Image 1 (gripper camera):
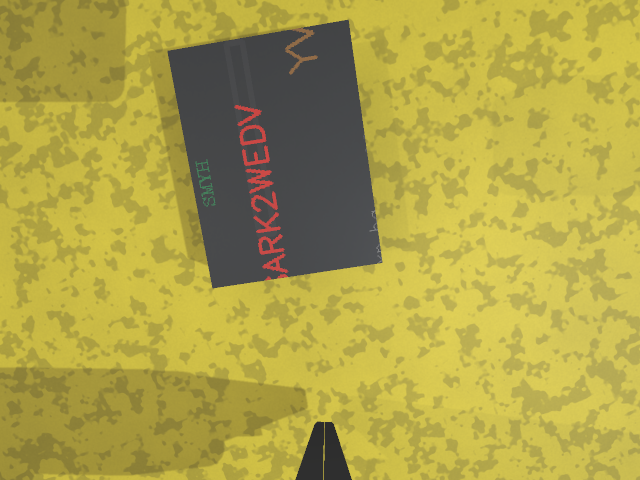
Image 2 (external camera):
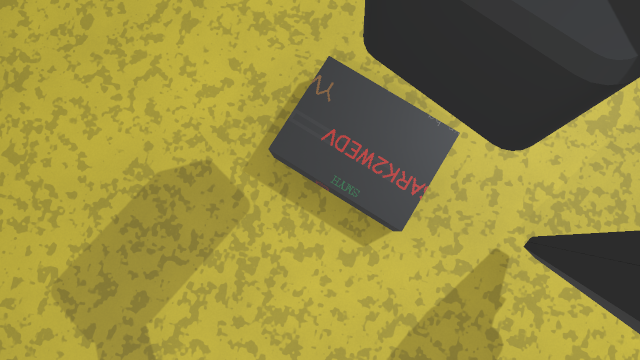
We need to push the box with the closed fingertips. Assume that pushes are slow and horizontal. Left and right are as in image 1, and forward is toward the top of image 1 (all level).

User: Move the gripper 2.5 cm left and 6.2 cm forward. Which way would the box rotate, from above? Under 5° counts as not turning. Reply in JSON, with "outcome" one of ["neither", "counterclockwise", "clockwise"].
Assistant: {"outcome": "clockwise"}

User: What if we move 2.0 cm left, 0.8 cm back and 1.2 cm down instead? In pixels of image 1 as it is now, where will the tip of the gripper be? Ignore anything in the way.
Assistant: (270, 427)

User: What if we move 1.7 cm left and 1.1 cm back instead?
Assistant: (272, 458)
